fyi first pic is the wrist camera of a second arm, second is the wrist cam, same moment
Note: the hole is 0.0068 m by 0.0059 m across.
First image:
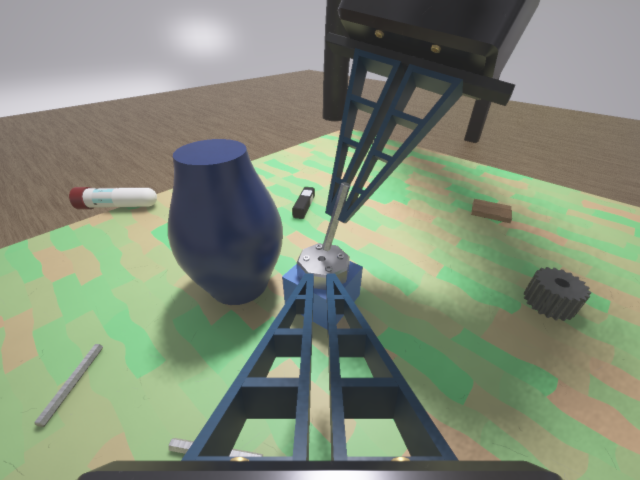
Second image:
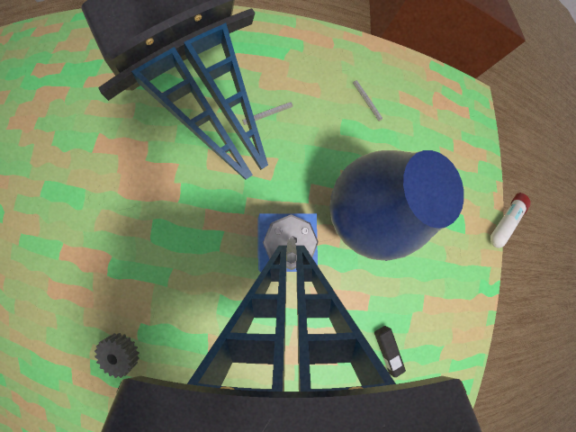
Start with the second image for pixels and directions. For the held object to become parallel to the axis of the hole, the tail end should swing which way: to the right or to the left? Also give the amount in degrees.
right, 9 degrees
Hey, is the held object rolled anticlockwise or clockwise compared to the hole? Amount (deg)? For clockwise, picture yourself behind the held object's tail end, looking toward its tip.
Unclear from this view: somewhere between 6 degrees clockwise and 22 degrees anticlockwise. A closer look or another angle would help.
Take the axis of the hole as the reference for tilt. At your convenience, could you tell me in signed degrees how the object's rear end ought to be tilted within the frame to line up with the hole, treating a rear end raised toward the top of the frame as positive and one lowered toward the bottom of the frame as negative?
+11°
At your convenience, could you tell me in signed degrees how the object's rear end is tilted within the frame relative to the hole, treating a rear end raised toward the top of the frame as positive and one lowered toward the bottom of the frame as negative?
-11°
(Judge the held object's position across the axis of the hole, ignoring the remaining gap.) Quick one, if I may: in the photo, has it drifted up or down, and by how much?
Down, 1.6 mm
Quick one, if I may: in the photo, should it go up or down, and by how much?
Up, 1.6 mm
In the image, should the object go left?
No
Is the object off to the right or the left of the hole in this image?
The left
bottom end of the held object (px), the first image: x=325, y=249
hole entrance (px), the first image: x=321, y=258
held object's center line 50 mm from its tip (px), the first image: x=345, y=187
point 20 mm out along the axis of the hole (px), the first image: x=321, y=237
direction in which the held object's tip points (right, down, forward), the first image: [-0.24, 0.81, 0.53]
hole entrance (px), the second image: x=292, y=240
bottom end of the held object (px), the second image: x=291, y=242
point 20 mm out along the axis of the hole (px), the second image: x=297, y=239
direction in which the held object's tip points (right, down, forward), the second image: [0.00, -0.06, 1.00]
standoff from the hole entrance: 9.4 mm
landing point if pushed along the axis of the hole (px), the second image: x=289, y=242
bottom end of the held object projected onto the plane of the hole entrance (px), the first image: x=325, y=258
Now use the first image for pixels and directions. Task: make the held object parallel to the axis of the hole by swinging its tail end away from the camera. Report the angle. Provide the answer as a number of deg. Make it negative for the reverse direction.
-4
